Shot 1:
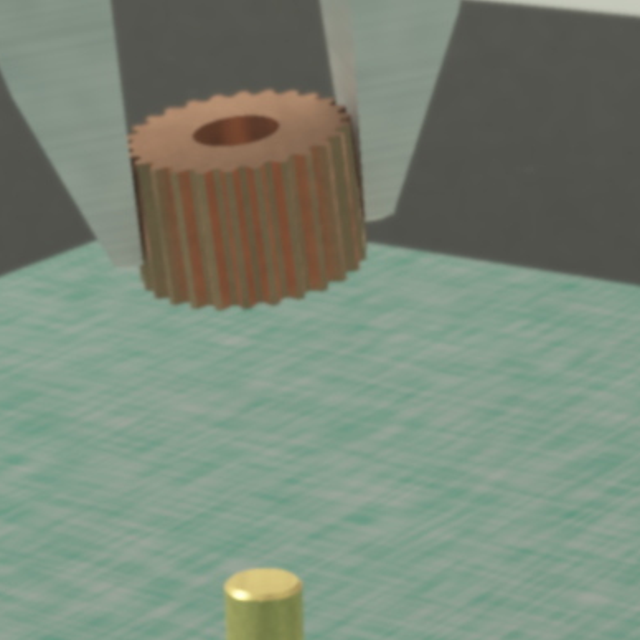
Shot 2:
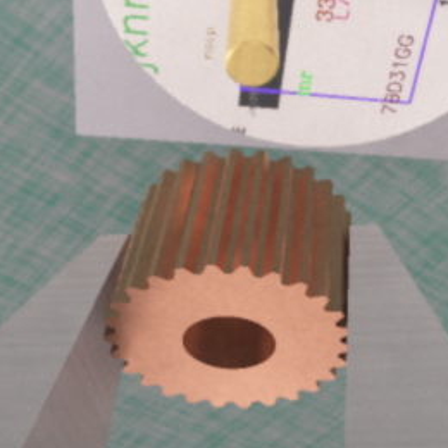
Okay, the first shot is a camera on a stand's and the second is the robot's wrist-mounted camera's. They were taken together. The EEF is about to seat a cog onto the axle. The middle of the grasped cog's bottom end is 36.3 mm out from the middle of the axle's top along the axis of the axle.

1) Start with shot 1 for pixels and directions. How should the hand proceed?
Tilt the cog's tail end 6° to the right and 6° further from the camera, pivoting on its leading end. Then guide it straight on.
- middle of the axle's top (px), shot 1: (263, 581)
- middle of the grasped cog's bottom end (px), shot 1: (254, 264)
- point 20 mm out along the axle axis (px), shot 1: (258, 409)
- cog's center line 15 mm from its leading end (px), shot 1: (236, 131)
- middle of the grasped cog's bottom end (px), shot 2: (248, 225)
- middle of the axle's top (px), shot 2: (251, 65)
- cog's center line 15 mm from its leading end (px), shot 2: (229, 342)
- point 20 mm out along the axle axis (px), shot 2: (250, 140)
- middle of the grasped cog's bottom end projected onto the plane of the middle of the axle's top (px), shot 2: (251, 66)
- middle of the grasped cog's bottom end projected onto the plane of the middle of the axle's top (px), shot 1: (263, 581)
